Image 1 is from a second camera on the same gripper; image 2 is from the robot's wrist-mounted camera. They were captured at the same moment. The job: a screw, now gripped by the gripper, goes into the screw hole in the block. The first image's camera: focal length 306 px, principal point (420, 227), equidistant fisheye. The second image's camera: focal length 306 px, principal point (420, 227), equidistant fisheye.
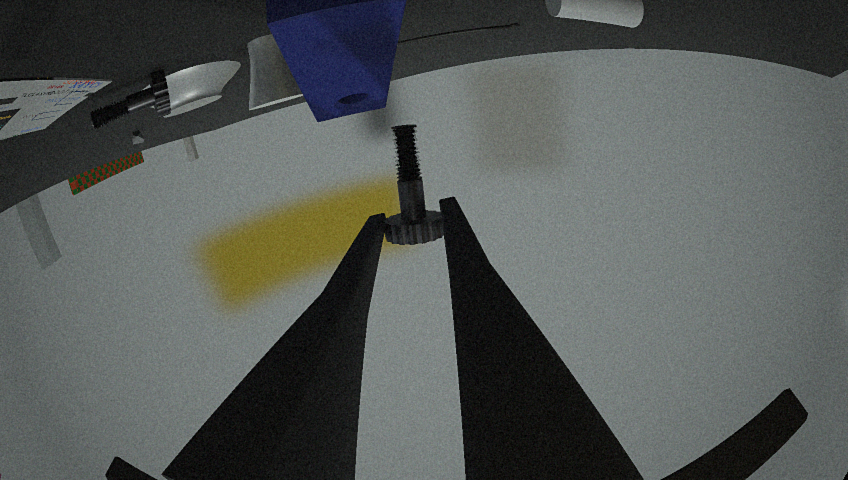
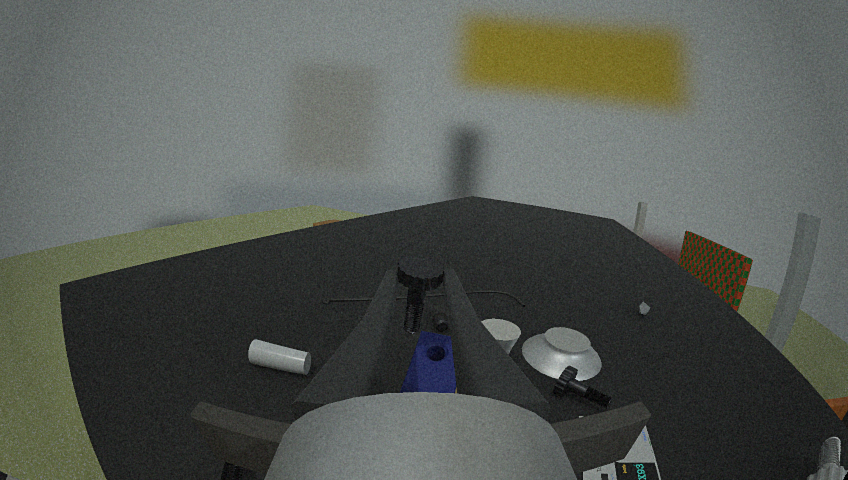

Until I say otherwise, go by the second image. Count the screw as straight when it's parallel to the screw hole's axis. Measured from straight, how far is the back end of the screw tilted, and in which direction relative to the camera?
10°, away from the camera
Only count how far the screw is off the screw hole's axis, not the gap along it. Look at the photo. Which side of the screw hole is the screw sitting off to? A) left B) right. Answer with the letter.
A
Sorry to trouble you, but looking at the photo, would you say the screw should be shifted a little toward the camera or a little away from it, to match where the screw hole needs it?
toward
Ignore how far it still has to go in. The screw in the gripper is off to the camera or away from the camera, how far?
Away from the camera, 8.7 mm.
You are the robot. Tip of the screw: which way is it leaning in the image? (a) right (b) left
b
